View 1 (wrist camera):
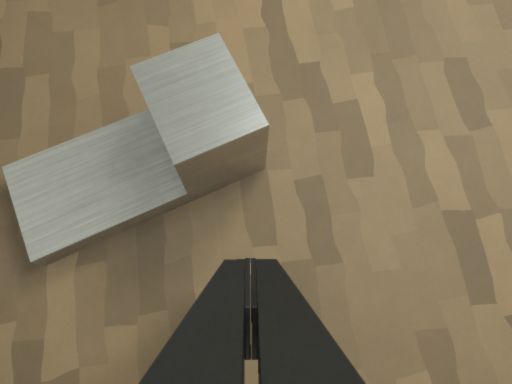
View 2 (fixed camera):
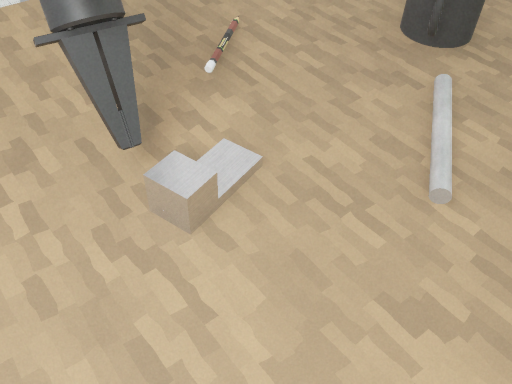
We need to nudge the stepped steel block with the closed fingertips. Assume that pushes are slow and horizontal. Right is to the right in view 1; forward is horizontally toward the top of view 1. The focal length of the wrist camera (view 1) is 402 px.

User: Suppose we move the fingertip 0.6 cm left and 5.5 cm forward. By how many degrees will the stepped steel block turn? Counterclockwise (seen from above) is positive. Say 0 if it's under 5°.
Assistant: 18
